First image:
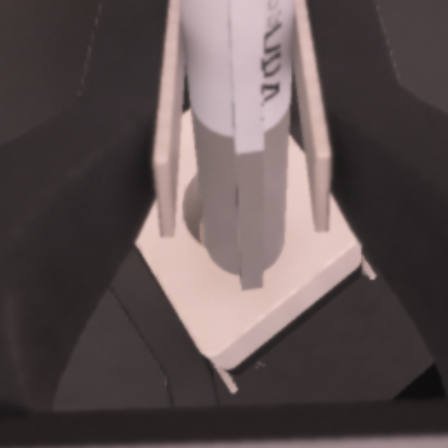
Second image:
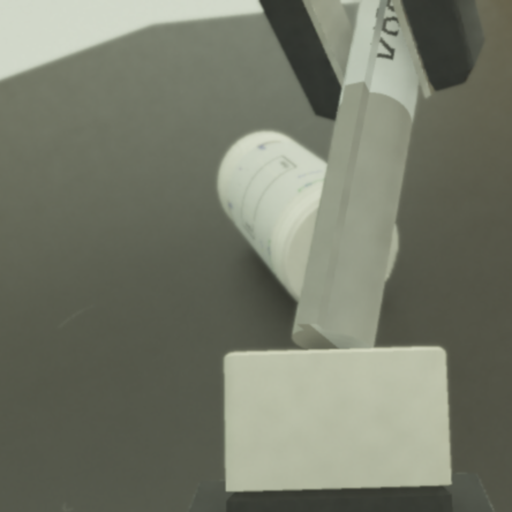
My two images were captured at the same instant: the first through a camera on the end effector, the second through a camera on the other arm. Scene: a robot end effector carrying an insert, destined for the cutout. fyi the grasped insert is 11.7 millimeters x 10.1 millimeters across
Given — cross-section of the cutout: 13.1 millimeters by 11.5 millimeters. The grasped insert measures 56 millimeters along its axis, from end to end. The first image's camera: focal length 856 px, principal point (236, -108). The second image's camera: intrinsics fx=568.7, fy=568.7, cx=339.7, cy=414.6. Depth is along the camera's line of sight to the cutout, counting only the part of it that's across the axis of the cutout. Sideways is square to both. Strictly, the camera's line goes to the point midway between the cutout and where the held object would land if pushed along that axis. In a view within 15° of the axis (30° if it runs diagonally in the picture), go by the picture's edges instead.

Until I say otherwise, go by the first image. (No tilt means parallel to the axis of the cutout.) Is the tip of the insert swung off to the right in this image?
No.
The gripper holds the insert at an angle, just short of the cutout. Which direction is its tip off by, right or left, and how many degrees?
Left, 11 degrees
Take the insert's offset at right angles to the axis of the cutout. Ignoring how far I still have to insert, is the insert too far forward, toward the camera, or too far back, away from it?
It's too far forward.
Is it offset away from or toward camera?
Toward
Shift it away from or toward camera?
Away
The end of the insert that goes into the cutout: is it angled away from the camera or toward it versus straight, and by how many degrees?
Toward the camera, 8°
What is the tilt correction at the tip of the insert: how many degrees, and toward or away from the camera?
8° away from the camera
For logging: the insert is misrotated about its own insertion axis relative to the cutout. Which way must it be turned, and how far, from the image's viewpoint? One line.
counterclockwise 26 degrees
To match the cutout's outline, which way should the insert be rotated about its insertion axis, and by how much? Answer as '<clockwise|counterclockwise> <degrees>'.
counterclockwise 26
